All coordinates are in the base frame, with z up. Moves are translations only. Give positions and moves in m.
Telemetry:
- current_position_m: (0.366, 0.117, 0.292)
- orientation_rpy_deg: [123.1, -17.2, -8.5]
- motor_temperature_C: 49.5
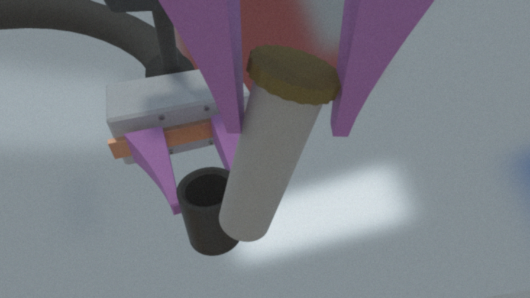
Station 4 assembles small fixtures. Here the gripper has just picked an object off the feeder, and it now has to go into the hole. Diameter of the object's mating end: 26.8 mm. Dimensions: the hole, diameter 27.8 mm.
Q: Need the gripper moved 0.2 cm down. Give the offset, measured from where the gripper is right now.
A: (0.000, 0.000, -0.002)
